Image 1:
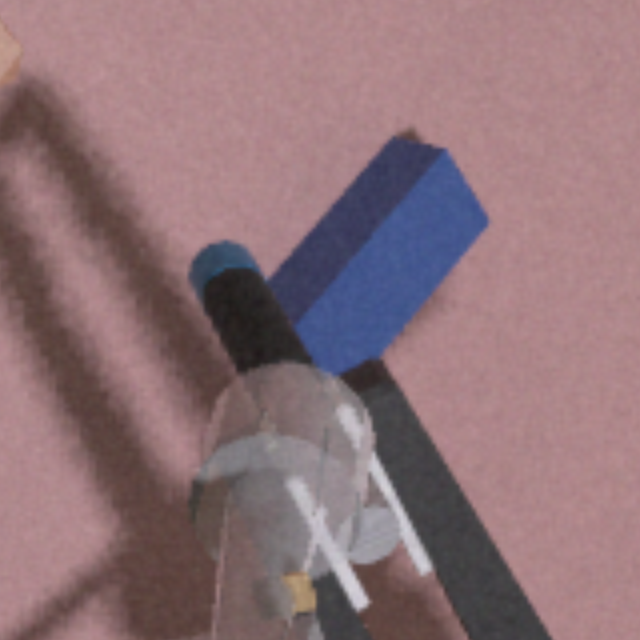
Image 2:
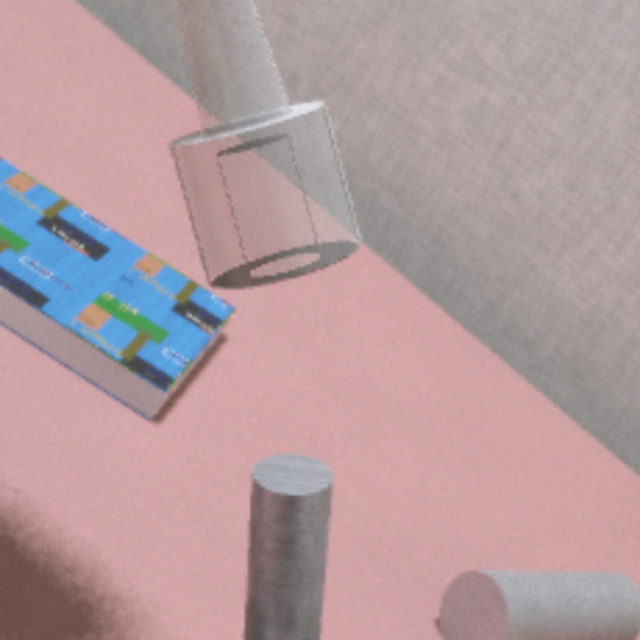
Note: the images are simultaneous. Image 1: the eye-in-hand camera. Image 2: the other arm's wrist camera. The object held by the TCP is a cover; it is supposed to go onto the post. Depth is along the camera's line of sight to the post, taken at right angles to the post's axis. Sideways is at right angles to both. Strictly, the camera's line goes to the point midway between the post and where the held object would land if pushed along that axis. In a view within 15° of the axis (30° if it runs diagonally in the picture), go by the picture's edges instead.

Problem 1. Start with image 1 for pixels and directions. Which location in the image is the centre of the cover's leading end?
[291, 434]
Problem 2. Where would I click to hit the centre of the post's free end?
[369, 535]
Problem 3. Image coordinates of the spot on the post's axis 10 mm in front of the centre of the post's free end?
[395, 582]
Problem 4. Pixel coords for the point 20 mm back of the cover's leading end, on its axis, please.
[270, 533]
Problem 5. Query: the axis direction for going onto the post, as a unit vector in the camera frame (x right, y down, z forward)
[-0.21, -0.39, 0.90]
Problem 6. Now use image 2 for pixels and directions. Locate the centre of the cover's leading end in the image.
[285, 264]
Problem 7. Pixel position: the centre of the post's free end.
[292, 474]
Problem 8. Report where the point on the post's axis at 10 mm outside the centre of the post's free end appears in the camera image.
[299, 380]
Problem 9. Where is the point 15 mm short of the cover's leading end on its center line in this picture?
[248, 130]
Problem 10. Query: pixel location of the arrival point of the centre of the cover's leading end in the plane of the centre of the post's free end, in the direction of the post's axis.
[279, 359]
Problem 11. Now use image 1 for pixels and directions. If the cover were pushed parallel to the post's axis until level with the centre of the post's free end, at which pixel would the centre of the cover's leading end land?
[264, 384]
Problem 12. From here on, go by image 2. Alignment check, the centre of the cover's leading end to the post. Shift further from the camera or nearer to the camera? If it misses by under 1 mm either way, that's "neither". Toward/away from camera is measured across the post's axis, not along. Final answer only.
Nearer
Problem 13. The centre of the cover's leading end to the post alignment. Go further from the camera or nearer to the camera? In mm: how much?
Nearer, 24.9 mm
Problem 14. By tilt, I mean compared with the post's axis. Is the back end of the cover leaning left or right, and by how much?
Left, 18°
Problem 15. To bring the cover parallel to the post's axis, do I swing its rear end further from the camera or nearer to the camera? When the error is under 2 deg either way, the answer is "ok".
Nearer
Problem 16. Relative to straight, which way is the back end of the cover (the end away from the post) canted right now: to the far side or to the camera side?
Far side
